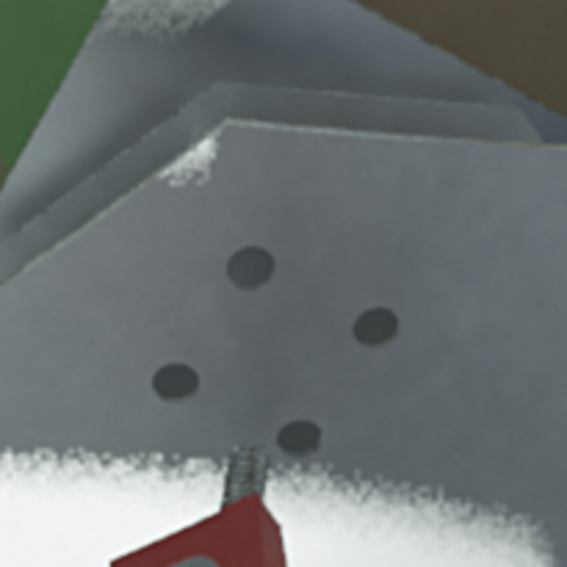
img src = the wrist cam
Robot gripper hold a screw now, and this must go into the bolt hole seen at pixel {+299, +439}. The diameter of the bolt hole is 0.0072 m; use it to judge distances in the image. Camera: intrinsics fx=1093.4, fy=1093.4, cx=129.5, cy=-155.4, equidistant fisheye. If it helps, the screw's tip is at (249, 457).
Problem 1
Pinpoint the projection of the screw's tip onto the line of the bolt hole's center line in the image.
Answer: (305, 463)

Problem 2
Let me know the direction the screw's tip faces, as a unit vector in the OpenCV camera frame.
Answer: [0.18, 0.00, 0.98]

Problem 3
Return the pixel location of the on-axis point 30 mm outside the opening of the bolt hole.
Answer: (325, 552)

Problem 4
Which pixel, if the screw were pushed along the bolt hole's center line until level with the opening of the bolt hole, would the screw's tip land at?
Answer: (246, 433)

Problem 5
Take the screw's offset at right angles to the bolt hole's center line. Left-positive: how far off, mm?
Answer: 7.8 mm

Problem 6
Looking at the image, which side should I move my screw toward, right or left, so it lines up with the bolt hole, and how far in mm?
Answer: Right, 7.8 mm

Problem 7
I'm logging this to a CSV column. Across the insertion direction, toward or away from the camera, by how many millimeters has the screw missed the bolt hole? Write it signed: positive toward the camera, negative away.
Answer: 3.0

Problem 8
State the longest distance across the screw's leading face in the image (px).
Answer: 39

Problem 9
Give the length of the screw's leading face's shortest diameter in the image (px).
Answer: 32

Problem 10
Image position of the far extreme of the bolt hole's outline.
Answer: (302, 457)

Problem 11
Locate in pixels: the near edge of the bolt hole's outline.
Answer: (296, 420)

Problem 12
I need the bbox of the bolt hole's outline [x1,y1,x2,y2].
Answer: [276, 420, 322, 458]
